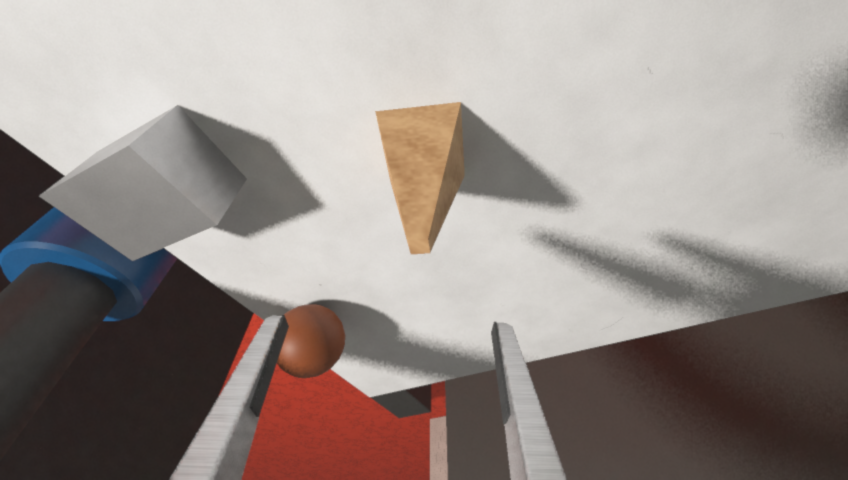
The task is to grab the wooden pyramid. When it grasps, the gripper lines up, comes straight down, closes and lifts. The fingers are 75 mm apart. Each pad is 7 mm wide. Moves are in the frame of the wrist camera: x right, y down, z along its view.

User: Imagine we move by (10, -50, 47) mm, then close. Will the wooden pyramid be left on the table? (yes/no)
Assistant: no

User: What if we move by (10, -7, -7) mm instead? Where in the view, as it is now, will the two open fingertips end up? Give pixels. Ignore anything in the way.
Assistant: (309, 303) and (524, 310)

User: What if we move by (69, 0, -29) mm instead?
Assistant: (492, 343) and (752, 351)
